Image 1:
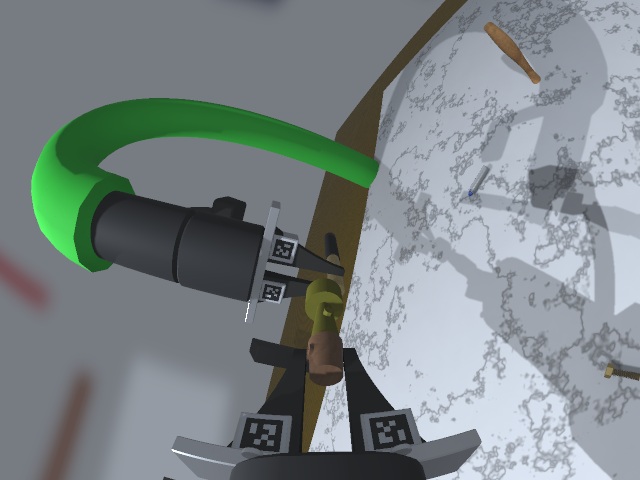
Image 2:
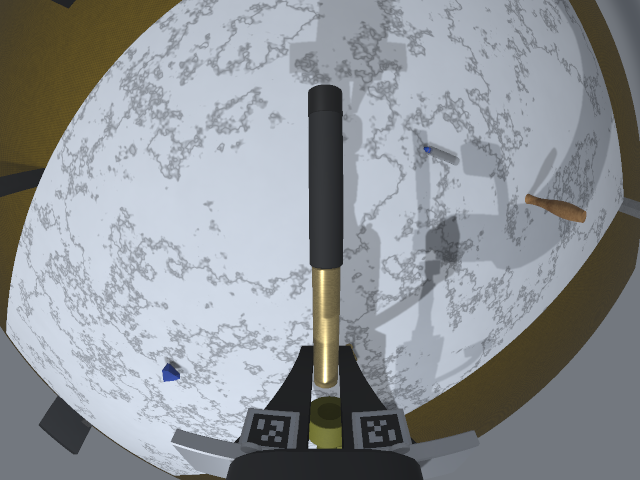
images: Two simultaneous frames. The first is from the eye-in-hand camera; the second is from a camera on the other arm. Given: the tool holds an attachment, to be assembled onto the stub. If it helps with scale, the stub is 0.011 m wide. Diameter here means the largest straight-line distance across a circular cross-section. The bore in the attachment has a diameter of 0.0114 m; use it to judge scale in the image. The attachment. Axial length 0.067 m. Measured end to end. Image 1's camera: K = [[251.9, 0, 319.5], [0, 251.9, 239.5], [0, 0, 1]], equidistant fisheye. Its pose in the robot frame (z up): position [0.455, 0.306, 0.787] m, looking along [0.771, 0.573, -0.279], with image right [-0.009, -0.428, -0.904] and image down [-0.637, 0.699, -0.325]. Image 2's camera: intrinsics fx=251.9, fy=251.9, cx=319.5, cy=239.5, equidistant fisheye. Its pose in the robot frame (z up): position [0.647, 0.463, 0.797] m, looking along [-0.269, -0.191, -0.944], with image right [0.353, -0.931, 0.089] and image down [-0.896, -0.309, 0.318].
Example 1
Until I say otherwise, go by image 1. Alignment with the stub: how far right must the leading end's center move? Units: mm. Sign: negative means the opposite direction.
8.4

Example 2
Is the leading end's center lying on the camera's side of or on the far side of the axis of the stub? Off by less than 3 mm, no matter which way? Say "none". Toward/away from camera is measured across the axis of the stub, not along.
camera's side

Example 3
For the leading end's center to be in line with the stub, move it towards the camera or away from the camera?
away

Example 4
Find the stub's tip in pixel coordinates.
[336, 291]

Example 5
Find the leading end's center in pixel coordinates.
[323, 293]

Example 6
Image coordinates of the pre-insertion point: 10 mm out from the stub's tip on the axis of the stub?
[337, 299]

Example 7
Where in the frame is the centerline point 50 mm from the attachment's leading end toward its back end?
[325, 348]

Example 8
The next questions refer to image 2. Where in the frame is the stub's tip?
[325, 382]

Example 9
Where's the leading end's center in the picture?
[329, 411]

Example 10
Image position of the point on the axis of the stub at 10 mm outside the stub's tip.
[325, 396]

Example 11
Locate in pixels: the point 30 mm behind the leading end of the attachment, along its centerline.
[327, 445]

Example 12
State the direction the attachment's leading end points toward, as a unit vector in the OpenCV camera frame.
[0.01, -0.99, -0.16]

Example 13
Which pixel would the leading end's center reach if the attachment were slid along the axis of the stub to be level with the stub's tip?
[330, 395]

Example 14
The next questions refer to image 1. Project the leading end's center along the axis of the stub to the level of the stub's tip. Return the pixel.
[323, 285]

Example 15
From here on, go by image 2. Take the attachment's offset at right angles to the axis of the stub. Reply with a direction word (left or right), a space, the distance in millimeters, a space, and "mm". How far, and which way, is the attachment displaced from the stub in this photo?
right 2.0 mm

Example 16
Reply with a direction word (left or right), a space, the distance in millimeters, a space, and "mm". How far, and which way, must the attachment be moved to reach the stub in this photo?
left 2.0 mm
